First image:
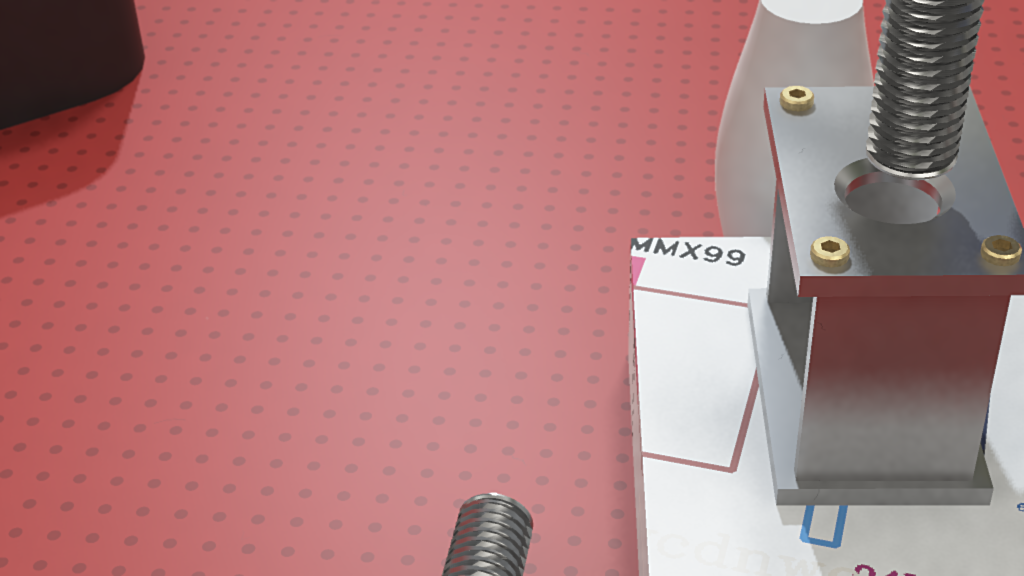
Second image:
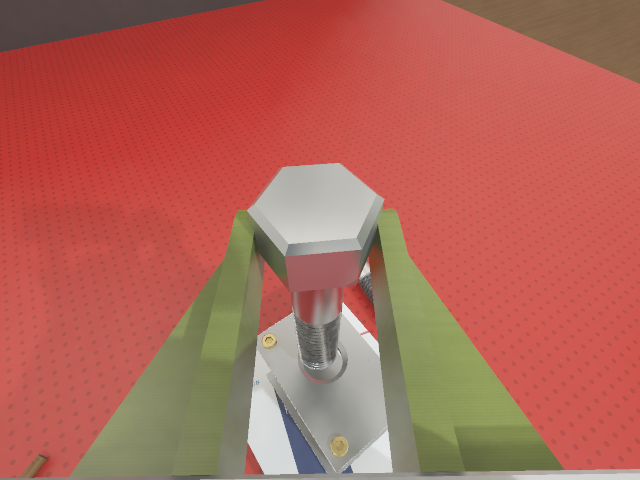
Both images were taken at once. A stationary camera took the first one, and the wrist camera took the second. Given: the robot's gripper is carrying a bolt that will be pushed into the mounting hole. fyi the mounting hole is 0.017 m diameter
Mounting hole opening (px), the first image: [894, 189]
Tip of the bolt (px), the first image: [910, 156]
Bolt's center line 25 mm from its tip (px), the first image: [930, 28]
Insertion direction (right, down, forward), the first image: [0.03, 0.78, 0.62]
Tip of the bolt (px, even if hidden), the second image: [317, 351]
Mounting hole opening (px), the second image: [322, 358]
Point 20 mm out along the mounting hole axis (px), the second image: [323, 339]
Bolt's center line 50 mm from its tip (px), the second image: [317, 287]
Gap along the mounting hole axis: 7.8 mm
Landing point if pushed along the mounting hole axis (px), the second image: [317, 357]
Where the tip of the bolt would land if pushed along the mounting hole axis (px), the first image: [905, 193]

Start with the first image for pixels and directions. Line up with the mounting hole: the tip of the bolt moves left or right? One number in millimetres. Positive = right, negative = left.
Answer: -1.9

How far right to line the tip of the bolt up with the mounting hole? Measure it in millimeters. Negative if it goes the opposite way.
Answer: -1.9

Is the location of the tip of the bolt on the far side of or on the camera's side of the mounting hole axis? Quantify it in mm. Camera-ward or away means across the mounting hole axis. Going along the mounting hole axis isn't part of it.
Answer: Camera's side, 0.9 mm

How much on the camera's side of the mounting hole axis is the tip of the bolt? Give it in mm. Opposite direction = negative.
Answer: 0.9
